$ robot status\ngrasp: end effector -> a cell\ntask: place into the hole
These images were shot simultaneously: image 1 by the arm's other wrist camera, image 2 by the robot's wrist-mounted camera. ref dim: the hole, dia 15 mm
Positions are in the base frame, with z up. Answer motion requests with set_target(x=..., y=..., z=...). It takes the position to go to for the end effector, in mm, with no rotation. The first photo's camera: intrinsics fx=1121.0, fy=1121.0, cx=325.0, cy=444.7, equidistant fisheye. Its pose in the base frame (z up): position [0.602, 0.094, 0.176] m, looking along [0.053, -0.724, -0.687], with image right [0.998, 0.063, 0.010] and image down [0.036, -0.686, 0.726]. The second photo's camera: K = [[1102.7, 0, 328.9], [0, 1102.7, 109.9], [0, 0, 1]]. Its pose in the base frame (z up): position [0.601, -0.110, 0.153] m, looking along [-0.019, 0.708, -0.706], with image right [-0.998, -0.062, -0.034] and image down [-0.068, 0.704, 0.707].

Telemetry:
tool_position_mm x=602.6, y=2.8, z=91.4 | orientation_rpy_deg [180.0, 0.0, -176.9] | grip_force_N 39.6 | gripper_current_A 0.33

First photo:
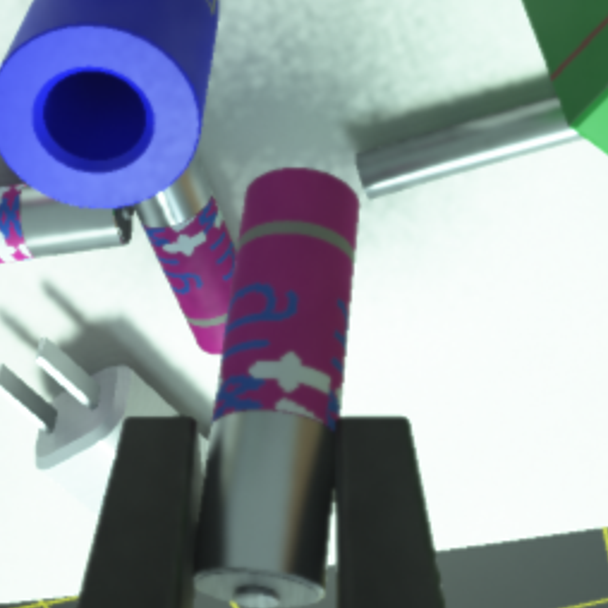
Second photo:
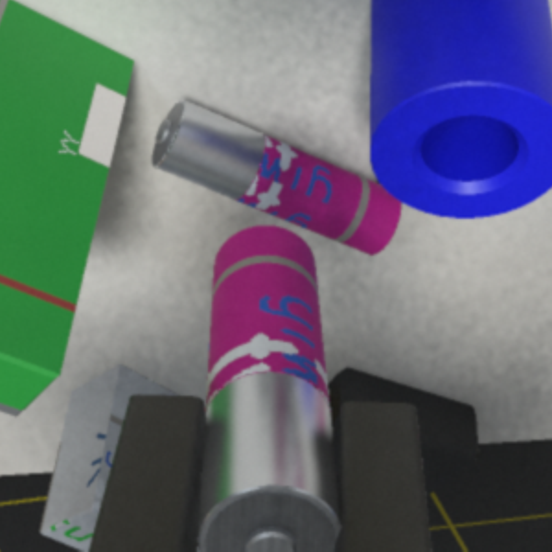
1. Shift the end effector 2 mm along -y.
set_target(x=602.6, y=0.8, z=91.4)
